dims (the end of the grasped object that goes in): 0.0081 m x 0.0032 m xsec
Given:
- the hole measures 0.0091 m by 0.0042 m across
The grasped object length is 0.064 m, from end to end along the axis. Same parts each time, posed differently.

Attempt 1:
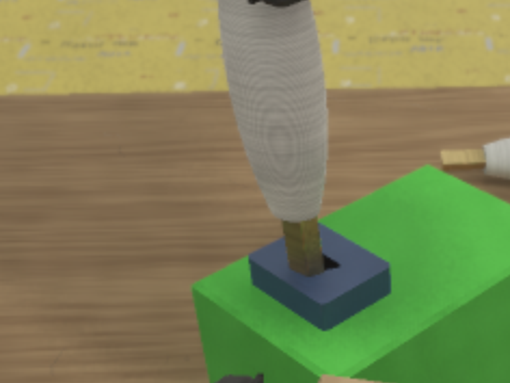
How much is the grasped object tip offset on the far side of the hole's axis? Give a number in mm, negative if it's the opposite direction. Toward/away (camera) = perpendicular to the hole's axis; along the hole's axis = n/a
-3.3
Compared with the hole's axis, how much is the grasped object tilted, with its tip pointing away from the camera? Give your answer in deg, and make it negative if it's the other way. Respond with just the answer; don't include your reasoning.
-4

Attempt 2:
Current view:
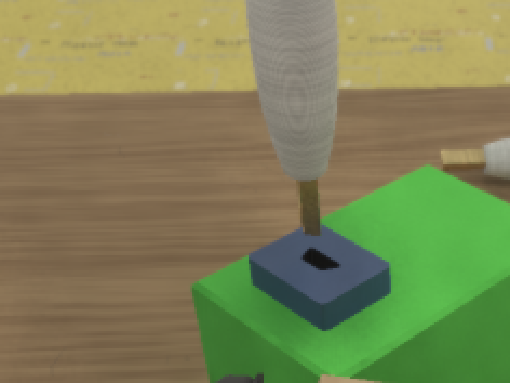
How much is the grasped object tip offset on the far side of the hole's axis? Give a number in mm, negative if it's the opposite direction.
2.8
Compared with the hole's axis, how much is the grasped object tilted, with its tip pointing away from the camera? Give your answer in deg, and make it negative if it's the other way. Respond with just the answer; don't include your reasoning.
0

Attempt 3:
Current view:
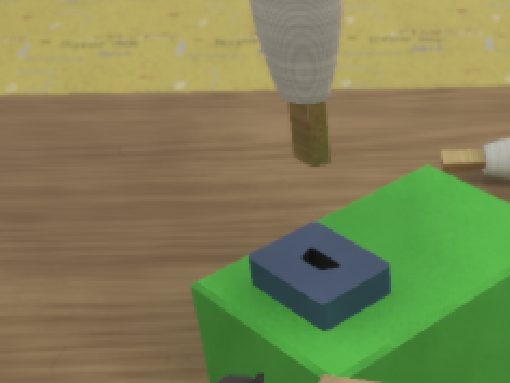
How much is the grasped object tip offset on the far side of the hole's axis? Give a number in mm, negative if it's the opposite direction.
0.0
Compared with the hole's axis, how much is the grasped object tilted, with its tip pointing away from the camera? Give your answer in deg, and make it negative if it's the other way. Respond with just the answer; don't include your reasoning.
0

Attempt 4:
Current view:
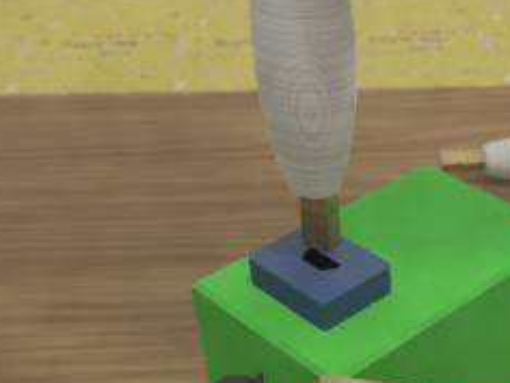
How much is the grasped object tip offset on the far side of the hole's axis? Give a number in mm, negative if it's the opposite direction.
1.6
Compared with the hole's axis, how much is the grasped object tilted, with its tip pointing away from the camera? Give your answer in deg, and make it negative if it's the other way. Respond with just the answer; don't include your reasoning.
0

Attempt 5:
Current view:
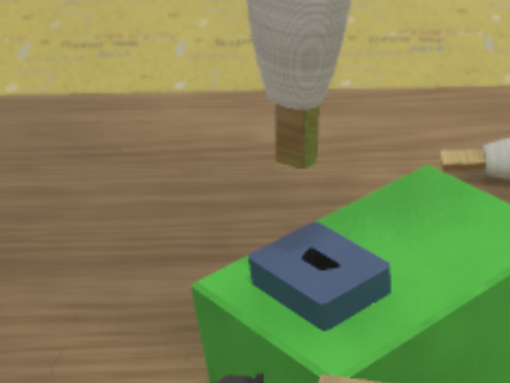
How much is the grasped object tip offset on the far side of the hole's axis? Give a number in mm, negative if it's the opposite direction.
0.6
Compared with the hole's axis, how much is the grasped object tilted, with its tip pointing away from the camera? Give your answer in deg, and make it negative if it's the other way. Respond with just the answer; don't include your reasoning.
3

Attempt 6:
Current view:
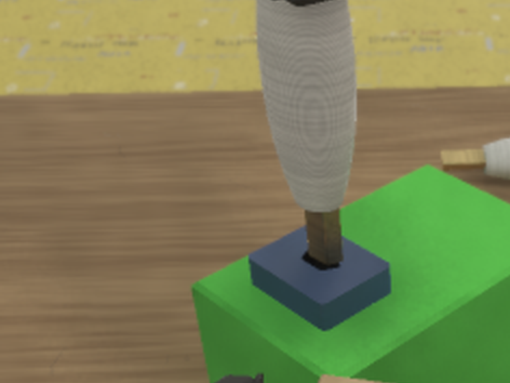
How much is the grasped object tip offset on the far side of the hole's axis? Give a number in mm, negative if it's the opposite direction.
0.9
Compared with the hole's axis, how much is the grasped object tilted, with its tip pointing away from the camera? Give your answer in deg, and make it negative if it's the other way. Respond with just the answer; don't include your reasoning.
0

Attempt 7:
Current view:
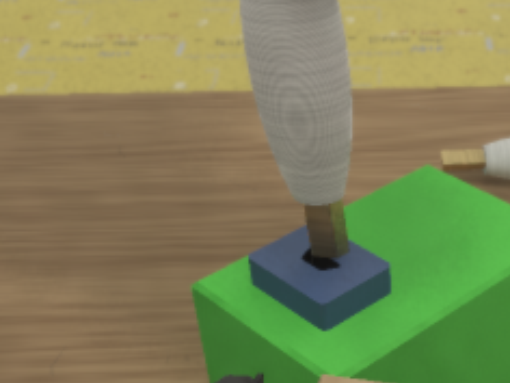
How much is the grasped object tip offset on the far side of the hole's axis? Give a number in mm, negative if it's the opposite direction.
1.4
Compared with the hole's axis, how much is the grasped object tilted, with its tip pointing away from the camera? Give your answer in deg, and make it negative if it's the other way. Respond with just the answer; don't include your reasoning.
-4

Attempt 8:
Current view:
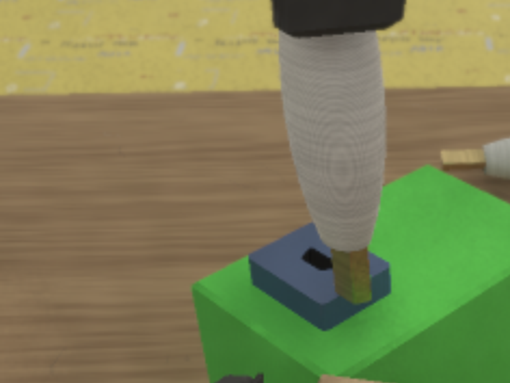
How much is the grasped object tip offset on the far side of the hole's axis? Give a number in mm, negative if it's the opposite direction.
-12.4
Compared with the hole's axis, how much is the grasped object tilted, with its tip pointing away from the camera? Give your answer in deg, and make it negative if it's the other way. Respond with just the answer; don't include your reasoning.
1
